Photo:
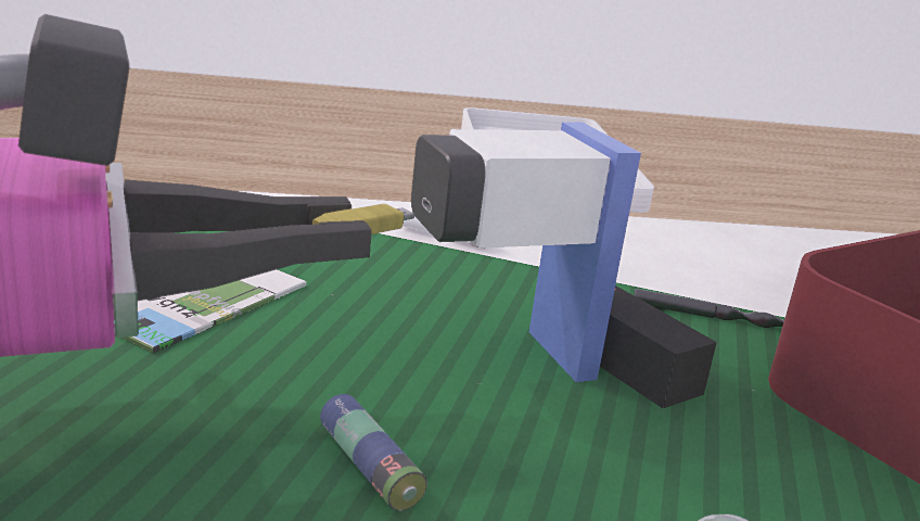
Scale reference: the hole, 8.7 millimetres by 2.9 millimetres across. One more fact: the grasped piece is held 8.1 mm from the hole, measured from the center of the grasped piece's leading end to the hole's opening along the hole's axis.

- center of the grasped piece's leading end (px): (408, 213)
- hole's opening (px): (426, 204)
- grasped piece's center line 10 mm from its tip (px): (387, 216)
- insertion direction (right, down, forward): [0.93, -0.04, 0.37]
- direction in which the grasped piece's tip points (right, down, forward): [0.73, -0.17, 0.66]
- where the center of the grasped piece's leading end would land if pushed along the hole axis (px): (428, 212)
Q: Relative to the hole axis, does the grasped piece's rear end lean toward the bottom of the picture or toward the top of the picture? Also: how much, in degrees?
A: 6.9° down
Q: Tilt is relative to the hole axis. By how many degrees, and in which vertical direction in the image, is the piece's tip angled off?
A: 6.9° up
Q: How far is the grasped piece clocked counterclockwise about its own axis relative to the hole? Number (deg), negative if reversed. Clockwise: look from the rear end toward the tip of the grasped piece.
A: 0.0
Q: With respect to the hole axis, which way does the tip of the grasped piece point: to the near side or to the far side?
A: far side
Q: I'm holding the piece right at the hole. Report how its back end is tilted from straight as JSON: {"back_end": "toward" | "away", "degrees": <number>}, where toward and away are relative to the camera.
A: {"back_end": "toward", "degrees": 20.5}
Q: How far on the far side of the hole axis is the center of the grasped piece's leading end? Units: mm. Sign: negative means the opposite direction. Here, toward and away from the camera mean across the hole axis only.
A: -1.4
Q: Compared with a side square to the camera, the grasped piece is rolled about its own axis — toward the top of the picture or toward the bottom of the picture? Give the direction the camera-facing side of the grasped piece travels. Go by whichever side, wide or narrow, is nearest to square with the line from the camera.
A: down
